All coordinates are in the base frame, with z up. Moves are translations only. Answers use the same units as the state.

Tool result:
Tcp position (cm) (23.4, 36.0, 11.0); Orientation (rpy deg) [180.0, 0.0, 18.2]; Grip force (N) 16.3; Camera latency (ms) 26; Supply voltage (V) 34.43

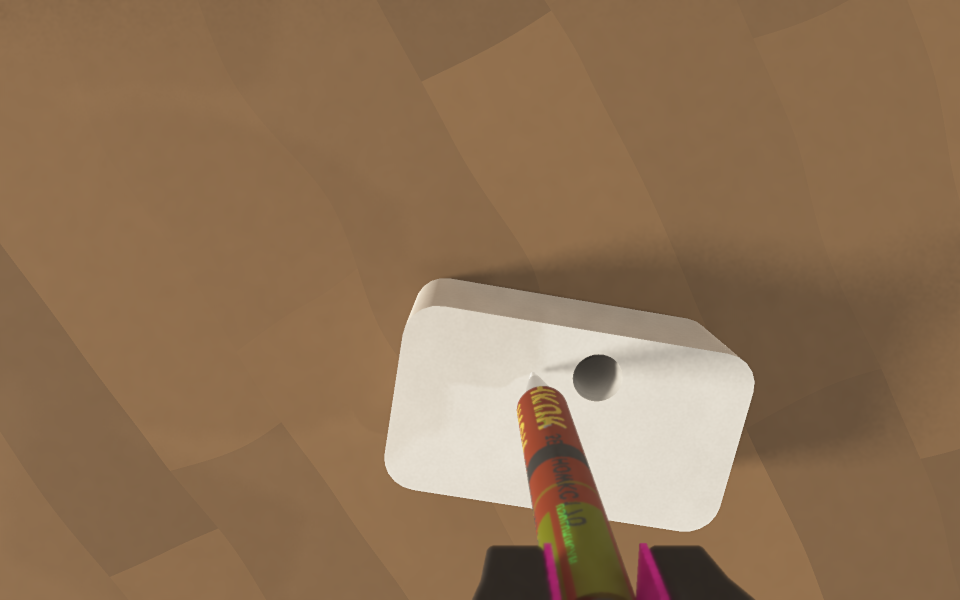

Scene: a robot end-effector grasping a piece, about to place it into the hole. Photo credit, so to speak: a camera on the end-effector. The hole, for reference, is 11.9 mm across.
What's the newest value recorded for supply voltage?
34.43 V

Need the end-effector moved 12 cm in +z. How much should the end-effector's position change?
(0.0, 0.0, 12.0)
